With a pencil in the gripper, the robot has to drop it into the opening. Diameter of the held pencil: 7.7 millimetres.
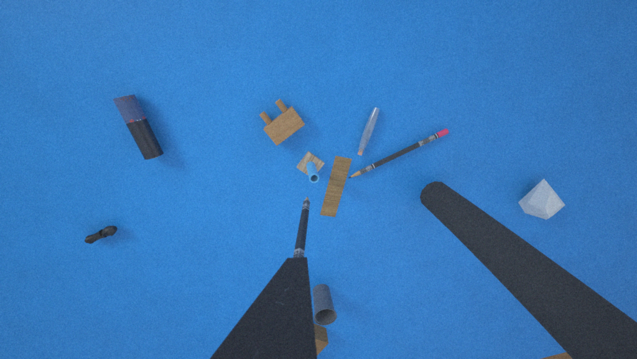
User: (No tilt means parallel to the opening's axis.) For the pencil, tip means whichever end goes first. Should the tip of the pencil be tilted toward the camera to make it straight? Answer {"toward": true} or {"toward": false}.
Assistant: {"toward": true}
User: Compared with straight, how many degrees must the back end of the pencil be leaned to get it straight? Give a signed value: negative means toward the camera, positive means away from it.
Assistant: +7.8°
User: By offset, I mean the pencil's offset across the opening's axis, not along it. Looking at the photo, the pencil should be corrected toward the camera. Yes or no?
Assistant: Yes
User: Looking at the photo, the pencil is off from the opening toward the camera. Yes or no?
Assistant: No
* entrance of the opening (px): x=314, y=178
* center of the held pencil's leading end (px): x=307, y=196
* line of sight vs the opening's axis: 23.1°
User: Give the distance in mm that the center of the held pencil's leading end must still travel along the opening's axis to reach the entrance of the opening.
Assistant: Can't tell exactly from this far: about 3 to 33 mm. A closer look would settle it.
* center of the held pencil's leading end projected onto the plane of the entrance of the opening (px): x=305, y=185
